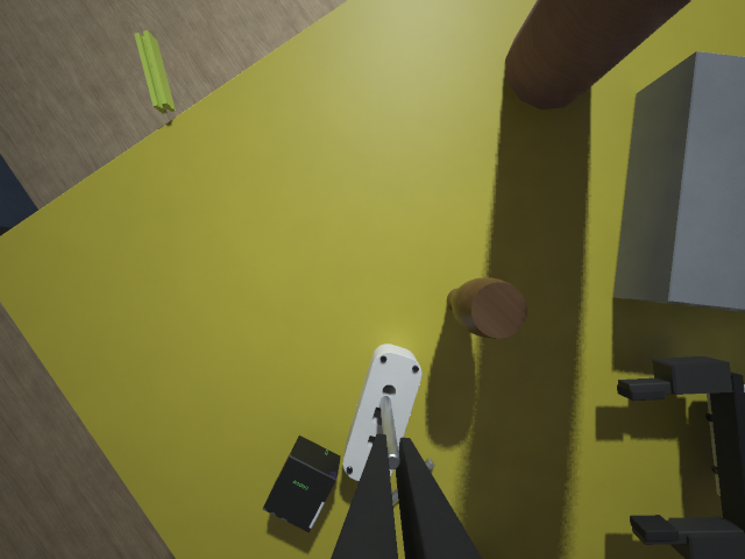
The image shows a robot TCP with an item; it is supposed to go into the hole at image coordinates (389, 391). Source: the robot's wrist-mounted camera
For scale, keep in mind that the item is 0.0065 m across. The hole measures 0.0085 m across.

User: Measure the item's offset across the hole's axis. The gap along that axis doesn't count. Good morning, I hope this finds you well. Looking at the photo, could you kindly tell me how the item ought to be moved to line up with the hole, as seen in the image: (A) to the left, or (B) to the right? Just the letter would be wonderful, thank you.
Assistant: B

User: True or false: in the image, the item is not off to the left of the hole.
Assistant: False

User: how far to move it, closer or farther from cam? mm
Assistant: closer, 5.3 mm

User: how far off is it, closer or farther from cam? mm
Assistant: farther, 5.3 mm
